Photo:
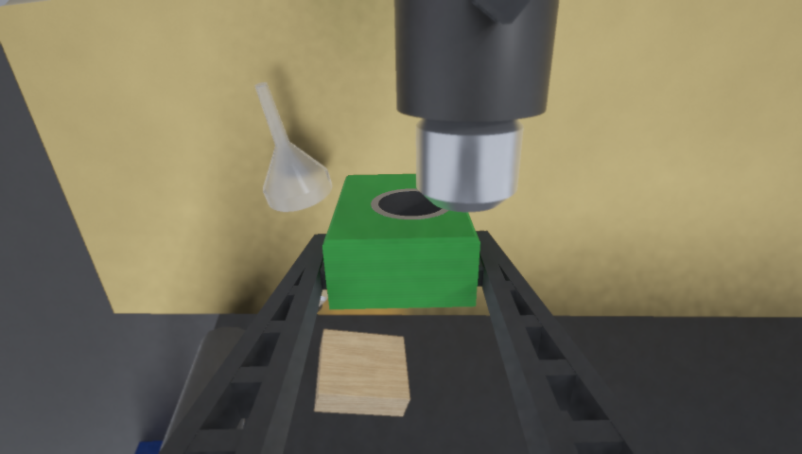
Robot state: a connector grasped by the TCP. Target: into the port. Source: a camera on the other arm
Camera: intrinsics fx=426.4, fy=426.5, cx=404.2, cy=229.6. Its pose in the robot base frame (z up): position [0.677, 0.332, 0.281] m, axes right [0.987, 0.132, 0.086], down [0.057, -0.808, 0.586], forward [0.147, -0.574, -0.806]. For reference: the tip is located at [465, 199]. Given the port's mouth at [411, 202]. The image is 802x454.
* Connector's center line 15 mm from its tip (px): [470, 100]
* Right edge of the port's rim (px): [445, 203]
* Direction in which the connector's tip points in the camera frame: [0.01, 0.91, 0.42]
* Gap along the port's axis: 13.4 mm
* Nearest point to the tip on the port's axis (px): [411, 147]
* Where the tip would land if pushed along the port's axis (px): [461, 272]
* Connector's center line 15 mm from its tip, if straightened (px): [470, 101]

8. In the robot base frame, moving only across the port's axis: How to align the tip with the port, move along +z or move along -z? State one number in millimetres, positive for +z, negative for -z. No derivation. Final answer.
-32.3

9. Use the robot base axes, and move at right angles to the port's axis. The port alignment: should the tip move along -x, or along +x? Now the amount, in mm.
4.5 mm -x

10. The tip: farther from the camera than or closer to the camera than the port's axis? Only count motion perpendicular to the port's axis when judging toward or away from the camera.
Closer

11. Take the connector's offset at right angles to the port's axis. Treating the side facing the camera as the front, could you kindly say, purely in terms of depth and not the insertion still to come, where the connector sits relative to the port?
In front of it

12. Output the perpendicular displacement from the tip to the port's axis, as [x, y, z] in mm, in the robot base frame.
[-4.5, -6.6, -32.3]

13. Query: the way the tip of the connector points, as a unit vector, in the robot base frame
[0.13, -0.97, 0.20]

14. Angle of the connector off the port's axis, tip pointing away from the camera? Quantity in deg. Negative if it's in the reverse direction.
-1

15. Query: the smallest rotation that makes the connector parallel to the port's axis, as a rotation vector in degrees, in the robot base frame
[1, 0, 0]
